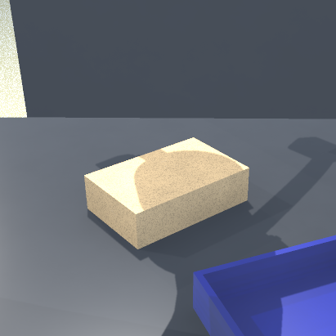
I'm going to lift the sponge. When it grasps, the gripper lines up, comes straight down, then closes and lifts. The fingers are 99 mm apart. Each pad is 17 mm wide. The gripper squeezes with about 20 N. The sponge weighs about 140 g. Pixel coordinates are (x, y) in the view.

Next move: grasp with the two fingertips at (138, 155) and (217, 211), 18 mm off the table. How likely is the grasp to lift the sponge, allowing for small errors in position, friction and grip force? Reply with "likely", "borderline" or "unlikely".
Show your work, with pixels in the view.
Way in: clear.
The fingers overlap it by 10 mm from their tips.
Width at the pads: 63 mm
Once gripped, the pads press on it head-on.
Weight: about 140 g
Center of mass: (168, 188), 5 mm horizontally from the middle of where it's gripped
The pads can hold that.
Answer: likely
